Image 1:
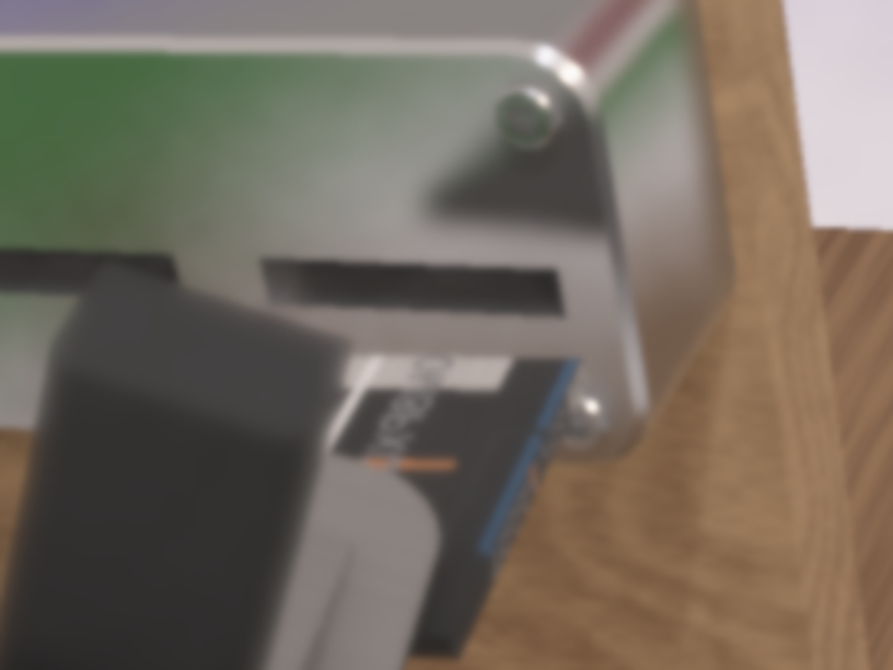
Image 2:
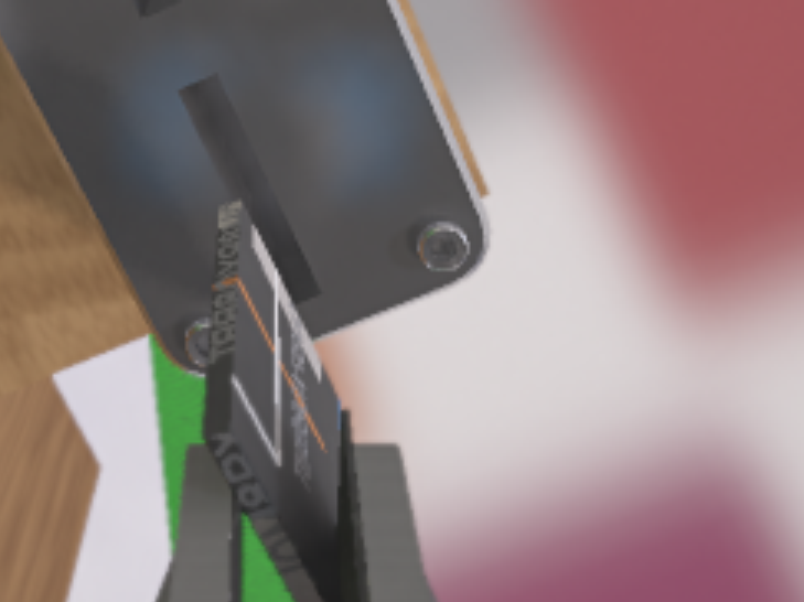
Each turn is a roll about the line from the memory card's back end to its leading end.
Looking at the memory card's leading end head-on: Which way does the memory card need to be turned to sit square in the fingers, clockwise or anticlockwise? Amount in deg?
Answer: Anticlockwise, 23°

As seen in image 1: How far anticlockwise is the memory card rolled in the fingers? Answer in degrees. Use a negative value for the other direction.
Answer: +23

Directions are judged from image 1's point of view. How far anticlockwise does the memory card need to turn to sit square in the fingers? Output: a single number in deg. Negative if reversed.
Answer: -23

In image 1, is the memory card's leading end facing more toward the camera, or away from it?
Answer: Away

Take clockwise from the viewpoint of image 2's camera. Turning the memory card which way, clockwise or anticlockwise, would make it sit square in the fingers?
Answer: Clockwise
